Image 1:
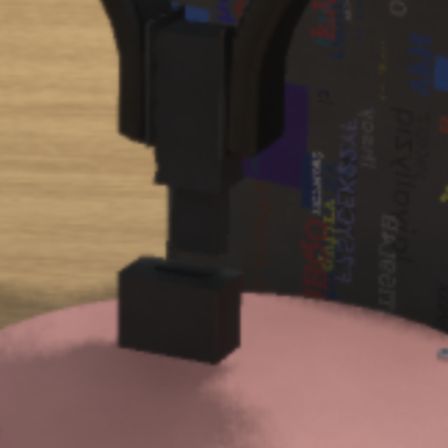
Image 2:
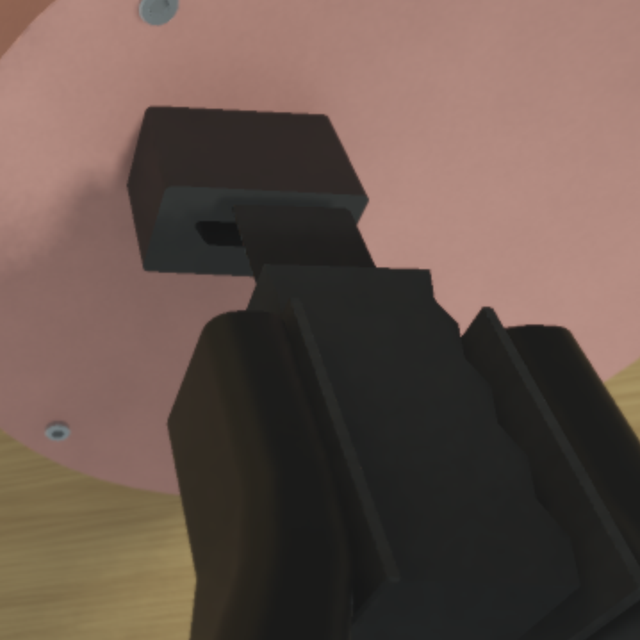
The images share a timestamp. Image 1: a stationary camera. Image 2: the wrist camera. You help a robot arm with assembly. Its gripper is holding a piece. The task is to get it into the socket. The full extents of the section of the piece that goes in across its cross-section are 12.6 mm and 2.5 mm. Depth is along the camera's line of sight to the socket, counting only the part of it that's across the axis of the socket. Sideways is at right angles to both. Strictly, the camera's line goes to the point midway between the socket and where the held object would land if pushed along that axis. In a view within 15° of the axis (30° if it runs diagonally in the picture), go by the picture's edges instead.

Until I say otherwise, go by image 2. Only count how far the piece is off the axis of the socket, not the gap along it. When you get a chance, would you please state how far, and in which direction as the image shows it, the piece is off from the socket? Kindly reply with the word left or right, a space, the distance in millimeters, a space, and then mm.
right 4.1 mm
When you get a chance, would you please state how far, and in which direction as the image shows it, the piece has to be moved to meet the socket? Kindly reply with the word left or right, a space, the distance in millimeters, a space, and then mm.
left 4.1 mm
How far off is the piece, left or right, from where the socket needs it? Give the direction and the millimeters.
4.1 mm right
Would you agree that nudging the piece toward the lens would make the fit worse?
Yes
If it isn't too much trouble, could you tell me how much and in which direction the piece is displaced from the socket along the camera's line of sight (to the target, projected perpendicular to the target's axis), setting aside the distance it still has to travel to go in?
3.8 mm toward the camera
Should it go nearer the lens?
No
